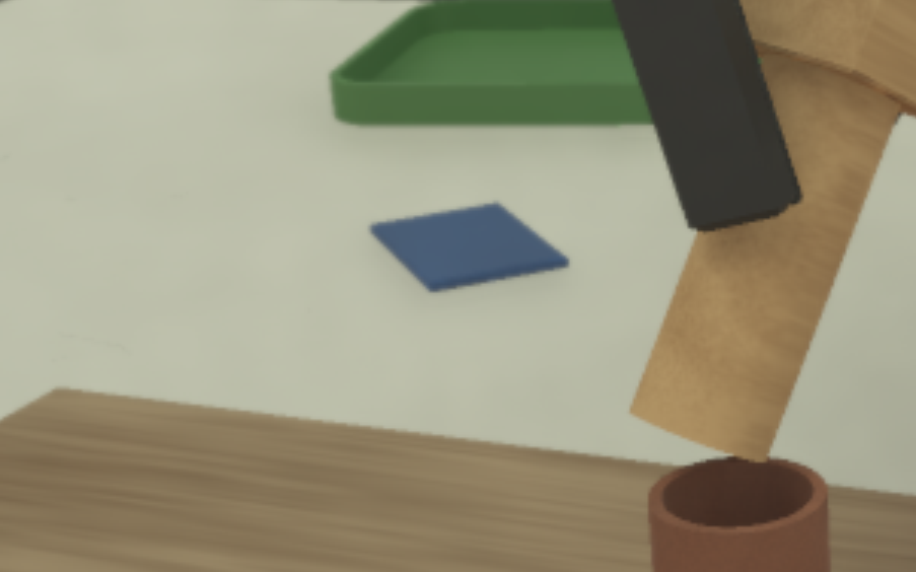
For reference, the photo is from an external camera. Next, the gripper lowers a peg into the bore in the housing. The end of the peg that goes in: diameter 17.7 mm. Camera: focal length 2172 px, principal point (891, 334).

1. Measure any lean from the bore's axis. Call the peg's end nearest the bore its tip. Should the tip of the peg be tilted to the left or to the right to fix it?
The tip should be tilted to the right.

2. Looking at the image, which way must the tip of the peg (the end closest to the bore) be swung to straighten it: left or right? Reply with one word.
right

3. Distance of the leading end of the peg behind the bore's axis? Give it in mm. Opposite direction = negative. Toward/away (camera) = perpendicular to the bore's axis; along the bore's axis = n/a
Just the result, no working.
7

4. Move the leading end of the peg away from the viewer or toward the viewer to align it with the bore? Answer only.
toward

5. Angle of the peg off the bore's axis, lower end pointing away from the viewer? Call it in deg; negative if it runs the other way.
-19

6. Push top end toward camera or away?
toward

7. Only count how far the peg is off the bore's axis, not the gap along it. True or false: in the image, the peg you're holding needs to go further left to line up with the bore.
False
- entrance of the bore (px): (737, 493)
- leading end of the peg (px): (697, 436)
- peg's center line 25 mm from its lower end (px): (770, 244)
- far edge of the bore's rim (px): (735, 461)
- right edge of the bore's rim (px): (813, 488)
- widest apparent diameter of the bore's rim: 152 px
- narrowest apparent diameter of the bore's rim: 65 px
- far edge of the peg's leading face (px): (688, 427)
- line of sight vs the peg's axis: 85°
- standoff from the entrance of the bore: 5 mm
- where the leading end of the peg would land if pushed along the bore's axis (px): (699, 471)
